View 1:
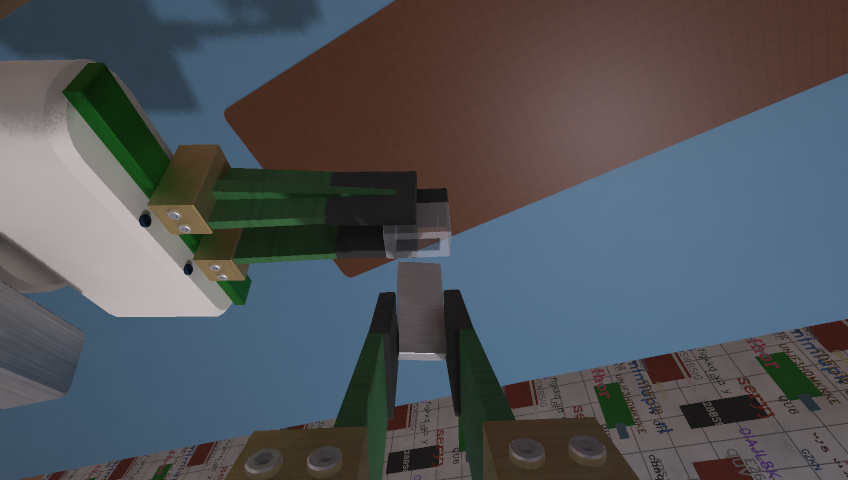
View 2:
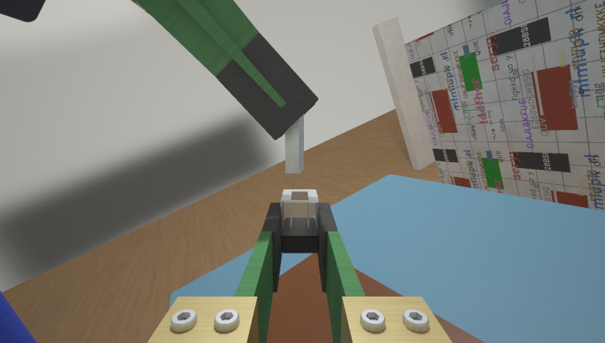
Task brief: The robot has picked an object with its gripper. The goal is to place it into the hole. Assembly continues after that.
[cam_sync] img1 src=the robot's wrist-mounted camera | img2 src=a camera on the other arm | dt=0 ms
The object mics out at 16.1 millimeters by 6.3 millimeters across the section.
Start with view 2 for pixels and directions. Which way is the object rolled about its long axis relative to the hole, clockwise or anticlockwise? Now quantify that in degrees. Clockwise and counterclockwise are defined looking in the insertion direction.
8.4° clockwise
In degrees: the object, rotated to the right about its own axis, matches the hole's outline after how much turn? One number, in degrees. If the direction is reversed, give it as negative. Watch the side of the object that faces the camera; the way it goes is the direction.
8.4
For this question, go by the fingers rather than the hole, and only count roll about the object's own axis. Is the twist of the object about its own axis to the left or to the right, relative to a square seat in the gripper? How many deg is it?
8.4° left
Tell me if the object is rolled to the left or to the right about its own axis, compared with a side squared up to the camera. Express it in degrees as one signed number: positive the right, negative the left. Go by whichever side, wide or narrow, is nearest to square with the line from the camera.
-9.4
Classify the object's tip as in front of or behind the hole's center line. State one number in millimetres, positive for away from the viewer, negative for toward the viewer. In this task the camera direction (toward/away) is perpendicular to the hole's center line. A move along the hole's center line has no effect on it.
0.0
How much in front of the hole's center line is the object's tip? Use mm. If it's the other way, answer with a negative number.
0.0
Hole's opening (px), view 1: (417, 245)
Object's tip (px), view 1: (418, 266)
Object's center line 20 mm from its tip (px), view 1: (420, 313)
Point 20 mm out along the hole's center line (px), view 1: (419, 288)
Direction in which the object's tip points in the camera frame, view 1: [-0.03, -0.80, 0.59]
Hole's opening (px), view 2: (299, 195)
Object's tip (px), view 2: (295, 171)
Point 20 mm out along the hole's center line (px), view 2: (299, 154)
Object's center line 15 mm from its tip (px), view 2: (294, 139)
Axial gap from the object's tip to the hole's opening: 11.7 mm
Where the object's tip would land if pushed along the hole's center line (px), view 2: (295, 195)
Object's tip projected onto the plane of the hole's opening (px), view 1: (417, 242)
